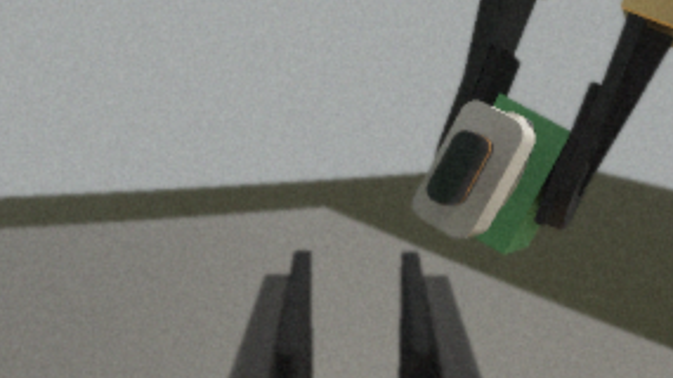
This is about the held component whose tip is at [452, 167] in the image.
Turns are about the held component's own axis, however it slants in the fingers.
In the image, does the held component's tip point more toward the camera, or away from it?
toward
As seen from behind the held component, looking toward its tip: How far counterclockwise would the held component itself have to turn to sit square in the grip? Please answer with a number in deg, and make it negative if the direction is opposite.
-6.3
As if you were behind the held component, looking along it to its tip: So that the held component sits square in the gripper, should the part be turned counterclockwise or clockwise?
clockwise
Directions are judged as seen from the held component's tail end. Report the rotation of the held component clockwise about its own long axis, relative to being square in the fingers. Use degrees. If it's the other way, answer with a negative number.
-6.3
